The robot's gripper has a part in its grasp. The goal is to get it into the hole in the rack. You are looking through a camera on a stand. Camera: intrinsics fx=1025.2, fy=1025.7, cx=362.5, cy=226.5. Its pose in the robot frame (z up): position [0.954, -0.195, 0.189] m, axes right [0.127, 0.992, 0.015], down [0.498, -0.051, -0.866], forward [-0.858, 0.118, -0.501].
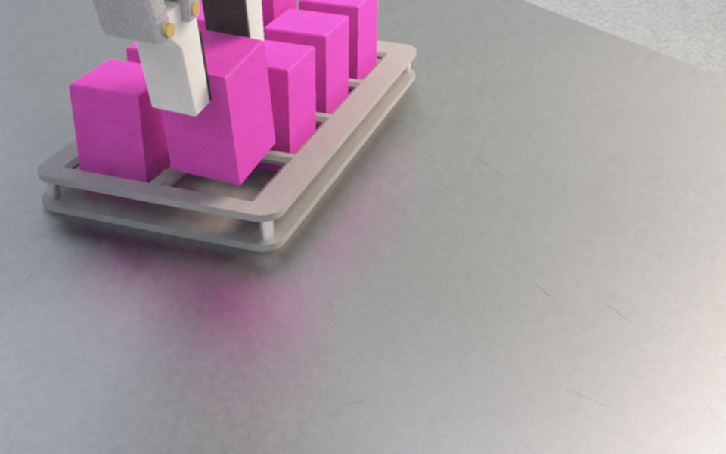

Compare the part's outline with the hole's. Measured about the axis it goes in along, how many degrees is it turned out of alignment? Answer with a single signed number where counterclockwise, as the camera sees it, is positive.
-4.1 degrees

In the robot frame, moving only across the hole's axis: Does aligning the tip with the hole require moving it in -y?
no

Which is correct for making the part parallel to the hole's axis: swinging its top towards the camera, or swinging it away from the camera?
away

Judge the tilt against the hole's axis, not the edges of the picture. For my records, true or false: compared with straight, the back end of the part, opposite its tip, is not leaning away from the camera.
True

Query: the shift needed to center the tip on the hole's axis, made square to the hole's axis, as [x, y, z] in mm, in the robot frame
[-0.1, 0.9, 0.0]

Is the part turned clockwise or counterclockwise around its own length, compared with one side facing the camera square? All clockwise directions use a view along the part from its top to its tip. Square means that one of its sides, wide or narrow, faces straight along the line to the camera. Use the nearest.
clockwise

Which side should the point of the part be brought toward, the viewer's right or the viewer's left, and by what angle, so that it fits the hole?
The viewer's left, 4.2°

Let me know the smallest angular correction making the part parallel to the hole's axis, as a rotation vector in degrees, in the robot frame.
[-4, -9, 0]

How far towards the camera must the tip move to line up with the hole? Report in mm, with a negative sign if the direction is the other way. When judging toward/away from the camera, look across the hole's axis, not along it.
0

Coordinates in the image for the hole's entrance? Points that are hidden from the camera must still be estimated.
(227, 171)

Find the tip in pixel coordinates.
(224, 157)

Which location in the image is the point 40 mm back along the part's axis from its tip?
(210, 62)

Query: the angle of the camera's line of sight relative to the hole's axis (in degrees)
63.2°

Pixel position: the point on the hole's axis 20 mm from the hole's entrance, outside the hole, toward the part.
(225, 121)

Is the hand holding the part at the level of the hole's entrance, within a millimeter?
no

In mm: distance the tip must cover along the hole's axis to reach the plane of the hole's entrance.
6 mm

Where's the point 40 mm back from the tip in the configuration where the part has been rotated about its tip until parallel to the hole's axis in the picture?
(218, 54)

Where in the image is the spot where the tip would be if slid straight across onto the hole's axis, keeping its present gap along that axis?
(227, 157)

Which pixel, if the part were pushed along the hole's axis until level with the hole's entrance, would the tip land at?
(225, 171)
